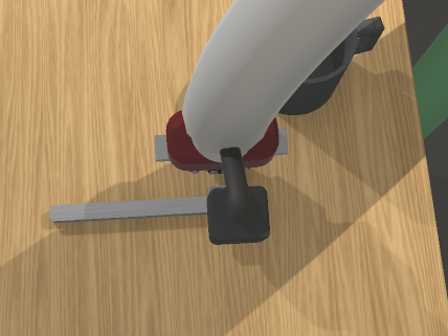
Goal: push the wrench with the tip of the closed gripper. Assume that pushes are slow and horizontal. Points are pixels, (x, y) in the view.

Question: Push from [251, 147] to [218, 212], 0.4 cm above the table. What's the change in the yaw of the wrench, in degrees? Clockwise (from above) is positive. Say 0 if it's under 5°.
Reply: 20
